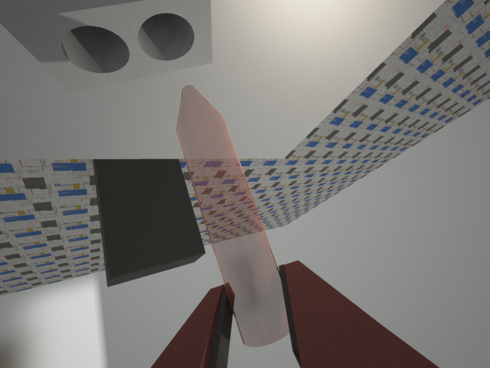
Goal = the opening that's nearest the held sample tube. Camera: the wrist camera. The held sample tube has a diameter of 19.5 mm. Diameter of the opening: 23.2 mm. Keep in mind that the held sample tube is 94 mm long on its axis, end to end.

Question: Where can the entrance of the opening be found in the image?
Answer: [167, 39]
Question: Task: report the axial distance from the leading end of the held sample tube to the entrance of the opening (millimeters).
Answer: 24.9
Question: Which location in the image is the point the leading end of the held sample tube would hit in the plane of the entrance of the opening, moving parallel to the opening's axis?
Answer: [171, 39]
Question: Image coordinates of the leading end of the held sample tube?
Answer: [188, 89]
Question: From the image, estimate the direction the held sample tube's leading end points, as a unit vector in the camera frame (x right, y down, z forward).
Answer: [-0.33, -0.93, 0.18]
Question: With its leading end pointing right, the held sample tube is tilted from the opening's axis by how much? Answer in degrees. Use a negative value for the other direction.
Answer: 0
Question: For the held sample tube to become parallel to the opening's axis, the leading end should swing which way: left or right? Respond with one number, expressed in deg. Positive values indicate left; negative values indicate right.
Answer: 0
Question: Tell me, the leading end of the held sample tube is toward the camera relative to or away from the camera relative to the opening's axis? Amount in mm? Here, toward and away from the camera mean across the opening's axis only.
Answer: 0.3 mm away
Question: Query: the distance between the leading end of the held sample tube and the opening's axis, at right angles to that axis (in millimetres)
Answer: 1.7
